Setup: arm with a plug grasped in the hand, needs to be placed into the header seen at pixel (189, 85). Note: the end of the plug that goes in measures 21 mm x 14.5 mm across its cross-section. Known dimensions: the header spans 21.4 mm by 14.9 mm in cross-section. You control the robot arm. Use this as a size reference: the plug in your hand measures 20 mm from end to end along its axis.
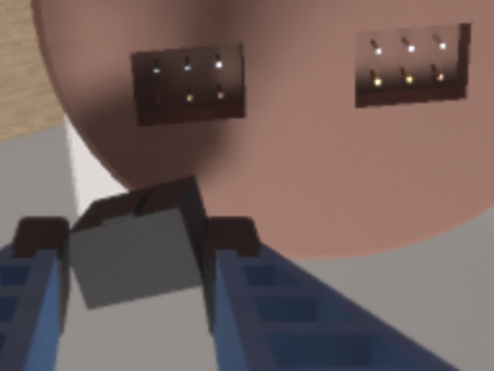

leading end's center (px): [154, 221]
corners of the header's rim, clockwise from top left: [129, 52], [243, 42], [246, 117], [137, 126]
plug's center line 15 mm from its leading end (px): [137, 250]
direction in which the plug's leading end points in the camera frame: [0.23, -0.39, 0.89]
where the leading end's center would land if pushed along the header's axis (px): [154, 200]
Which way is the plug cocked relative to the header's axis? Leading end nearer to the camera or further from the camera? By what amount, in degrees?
further, 6°
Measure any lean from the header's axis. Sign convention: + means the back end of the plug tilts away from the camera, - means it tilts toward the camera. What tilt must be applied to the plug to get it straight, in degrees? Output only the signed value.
+6
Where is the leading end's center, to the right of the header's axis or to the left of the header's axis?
left
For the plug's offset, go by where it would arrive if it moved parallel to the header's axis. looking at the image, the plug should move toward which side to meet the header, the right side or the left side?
the right side
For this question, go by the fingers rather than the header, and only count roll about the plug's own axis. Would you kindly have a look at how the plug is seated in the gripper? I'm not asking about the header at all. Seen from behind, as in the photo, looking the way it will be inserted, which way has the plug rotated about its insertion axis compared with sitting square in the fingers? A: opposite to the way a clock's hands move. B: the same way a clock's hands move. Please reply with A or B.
A
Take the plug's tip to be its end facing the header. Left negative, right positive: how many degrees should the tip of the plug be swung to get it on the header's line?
-12°
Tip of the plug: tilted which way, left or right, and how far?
12° to the right
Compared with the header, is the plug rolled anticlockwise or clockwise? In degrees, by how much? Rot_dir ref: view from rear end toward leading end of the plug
anticlockwise, 14°
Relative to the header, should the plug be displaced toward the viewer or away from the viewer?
Toward the viewer
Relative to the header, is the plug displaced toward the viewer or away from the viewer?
Away from the viewer
